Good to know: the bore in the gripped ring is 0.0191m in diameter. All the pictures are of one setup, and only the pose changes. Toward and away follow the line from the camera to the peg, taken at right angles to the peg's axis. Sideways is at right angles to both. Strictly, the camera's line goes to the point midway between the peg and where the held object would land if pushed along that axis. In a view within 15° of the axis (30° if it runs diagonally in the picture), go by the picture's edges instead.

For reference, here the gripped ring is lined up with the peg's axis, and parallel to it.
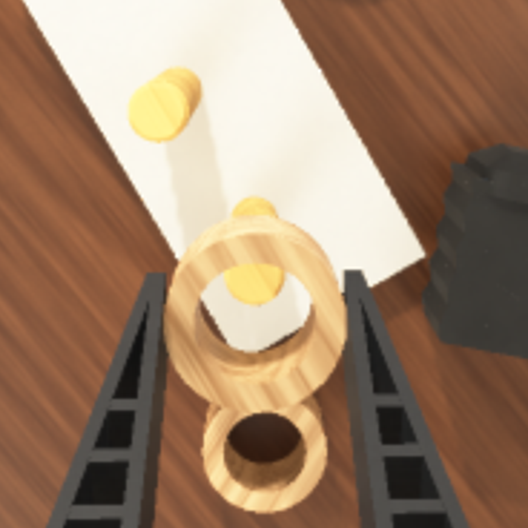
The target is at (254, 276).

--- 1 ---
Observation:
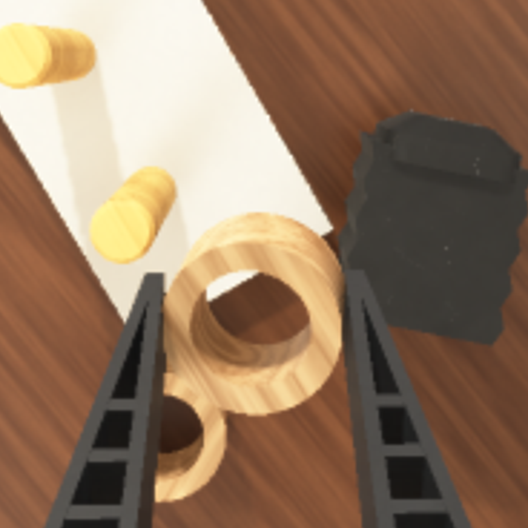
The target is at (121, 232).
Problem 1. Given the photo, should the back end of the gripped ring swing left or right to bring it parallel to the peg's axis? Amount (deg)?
right, 7 degrees
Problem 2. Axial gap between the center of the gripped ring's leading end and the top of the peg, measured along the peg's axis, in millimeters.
Unclear when looking along the axis: about 0 to 9 mm. A look from the side would settle it.

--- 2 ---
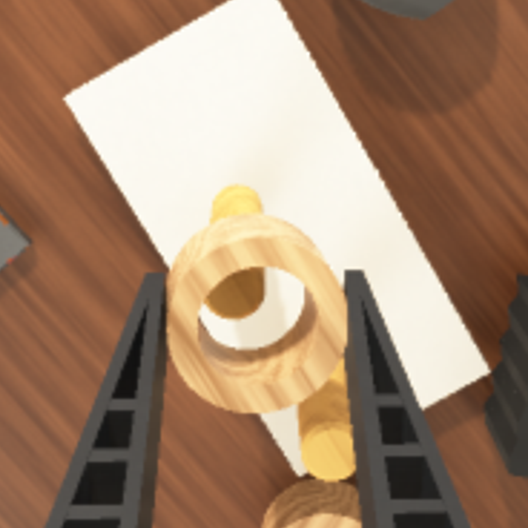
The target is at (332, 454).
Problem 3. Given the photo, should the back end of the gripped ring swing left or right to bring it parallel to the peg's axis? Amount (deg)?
left, 6 degrees
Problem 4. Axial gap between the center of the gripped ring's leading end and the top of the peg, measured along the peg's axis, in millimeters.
2 mm

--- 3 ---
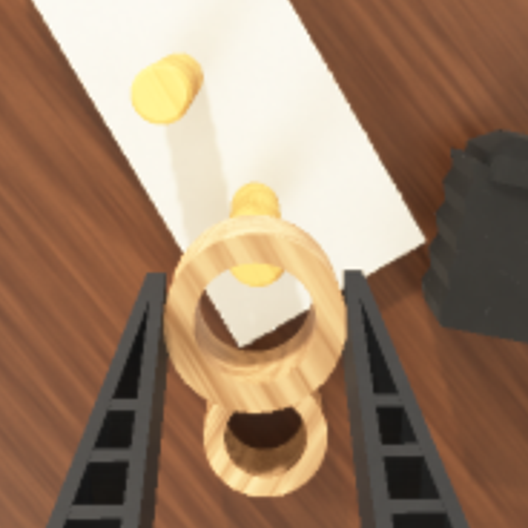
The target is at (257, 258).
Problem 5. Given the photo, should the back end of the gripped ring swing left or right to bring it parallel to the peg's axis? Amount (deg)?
0 degrees
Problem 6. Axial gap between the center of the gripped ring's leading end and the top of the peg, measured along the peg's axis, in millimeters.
Unclear when looking along the axis: about 0 to 21 mm. A look from the side would settle it.

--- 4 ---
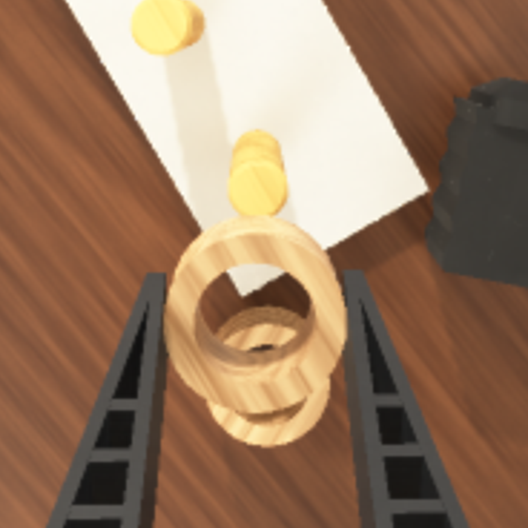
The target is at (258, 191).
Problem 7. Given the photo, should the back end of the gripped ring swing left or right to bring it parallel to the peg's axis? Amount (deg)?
0 degrees
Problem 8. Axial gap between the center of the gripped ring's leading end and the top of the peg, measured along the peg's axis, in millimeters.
Unclear when looking along the axis: about 0 to 21 mm. A look from the side would settle it.

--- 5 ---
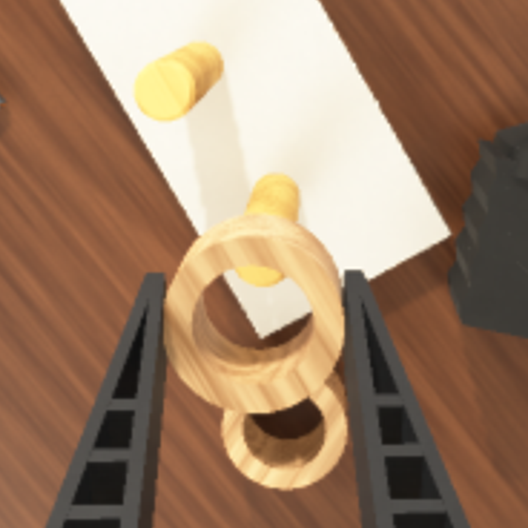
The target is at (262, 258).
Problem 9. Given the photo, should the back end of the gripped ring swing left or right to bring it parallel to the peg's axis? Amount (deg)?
0 degrees
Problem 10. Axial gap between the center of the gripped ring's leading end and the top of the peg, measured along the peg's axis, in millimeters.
12 mm

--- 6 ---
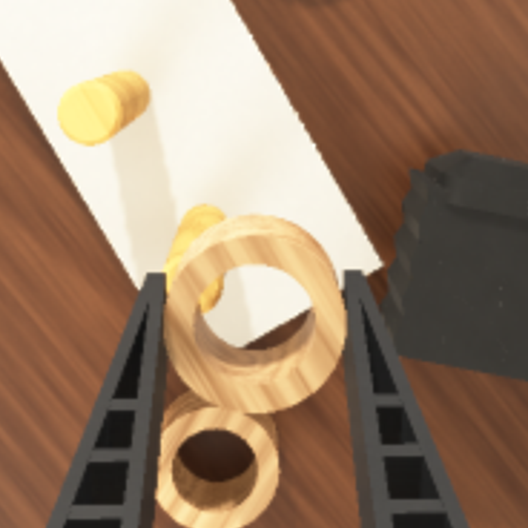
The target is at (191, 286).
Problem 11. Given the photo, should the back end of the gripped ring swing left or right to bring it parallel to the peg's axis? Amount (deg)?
right, 1 degree
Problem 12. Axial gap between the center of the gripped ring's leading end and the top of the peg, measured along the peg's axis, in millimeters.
Unclear when looking along the axis: about 0 to 12 mm. A look from the side would settle it.

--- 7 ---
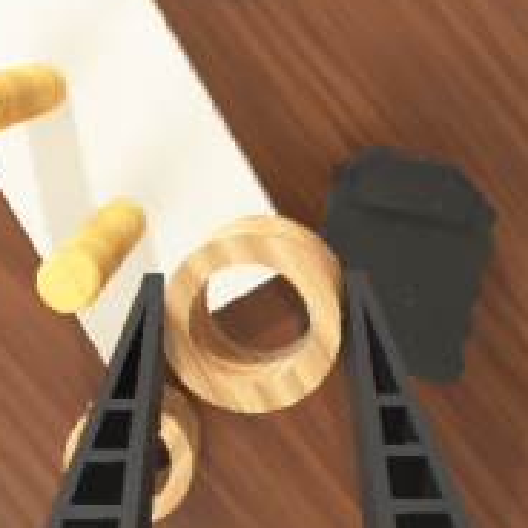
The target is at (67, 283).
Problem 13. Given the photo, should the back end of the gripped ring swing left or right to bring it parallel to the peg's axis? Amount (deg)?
right, 4 degrees
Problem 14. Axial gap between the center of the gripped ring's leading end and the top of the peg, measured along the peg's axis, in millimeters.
4 mm
